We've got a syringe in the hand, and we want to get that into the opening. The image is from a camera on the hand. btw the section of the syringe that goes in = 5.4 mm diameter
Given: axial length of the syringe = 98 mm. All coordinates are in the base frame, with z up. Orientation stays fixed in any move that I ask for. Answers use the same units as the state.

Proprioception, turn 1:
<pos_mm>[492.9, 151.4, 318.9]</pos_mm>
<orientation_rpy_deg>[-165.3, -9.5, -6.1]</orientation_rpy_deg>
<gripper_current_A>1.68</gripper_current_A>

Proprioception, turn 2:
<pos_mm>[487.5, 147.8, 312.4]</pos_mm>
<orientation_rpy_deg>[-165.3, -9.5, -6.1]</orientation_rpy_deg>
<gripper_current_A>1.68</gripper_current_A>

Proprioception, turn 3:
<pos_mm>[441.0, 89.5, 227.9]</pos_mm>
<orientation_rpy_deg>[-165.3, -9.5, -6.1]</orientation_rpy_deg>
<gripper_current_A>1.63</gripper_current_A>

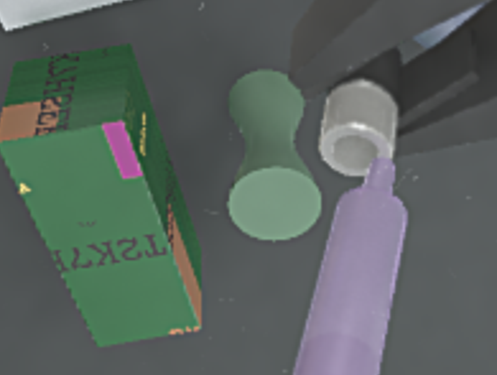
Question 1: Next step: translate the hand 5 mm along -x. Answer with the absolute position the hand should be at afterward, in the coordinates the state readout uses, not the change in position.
[436.0, 89.5, 227.9]
